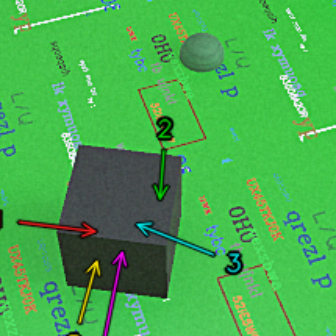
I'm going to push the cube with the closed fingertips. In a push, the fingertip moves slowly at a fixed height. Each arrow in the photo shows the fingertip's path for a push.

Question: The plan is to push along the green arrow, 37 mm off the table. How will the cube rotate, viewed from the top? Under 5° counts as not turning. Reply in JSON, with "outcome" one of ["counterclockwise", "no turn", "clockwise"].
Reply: {"outcome": "clockwise"}
